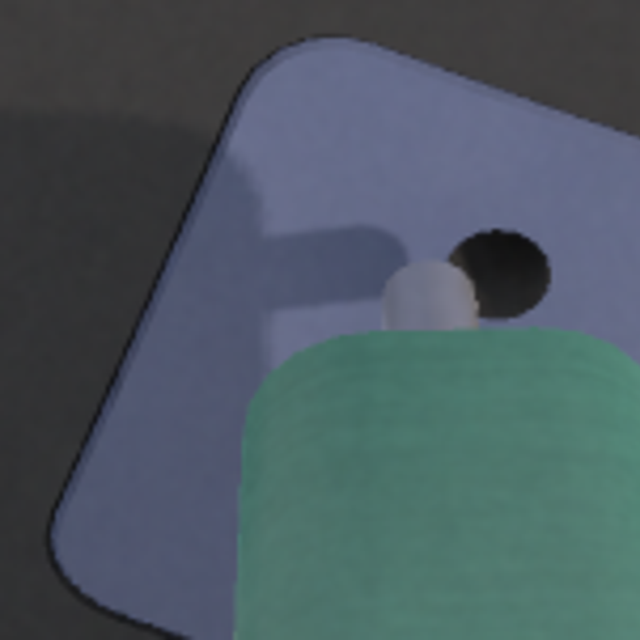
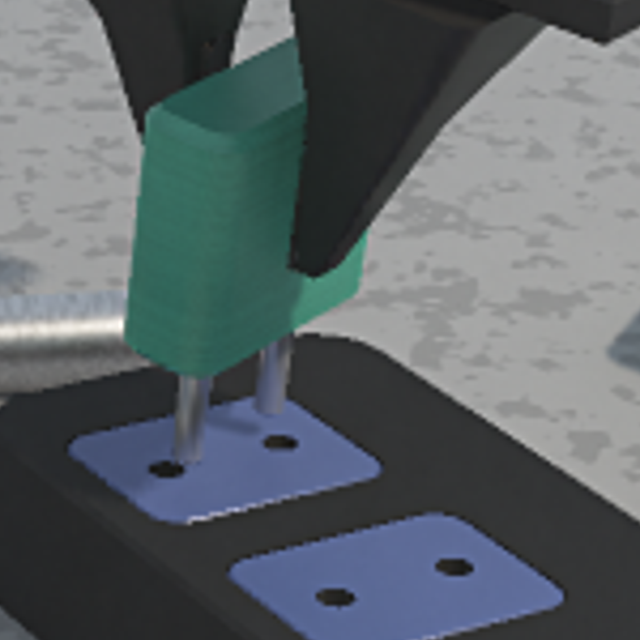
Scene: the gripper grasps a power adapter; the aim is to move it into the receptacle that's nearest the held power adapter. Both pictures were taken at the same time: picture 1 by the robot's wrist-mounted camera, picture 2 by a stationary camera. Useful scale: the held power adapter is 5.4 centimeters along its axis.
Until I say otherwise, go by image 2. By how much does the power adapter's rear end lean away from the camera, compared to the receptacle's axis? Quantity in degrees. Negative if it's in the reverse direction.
-5
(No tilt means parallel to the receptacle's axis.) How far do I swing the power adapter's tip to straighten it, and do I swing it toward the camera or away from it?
5°, toward the camera
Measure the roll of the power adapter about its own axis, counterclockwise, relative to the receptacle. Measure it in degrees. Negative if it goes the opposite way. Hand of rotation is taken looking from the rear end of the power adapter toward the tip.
+21
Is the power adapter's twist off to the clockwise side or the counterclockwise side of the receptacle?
counterclockwise
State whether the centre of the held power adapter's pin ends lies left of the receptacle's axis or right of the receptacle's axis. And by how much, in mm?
0.3 mm right
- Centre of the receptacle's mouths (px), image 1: [425, 421]
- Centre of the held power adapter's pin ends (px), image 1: [424, 450]
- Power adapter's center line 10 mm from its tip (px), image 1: [434, 568]
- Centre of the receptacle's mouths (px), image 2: [224, 456]
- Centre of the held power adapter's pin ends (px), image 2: [227, 433]
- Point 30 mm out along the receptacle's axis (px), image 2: [236, 257]
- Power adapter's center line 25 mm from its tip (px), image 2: [247, 275]
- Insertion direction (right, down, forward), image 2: [-0.01, 0.83, 0.56]
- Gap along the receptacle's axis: 3.4 mm
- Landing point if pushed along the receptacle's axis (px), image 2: [226, 455]
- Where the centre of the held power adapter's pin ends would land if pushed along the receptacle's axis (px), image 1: [428, 416]
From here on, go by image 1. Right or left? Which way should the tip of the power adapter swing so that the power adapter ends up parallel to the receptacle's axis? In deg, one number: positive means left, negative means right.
-6
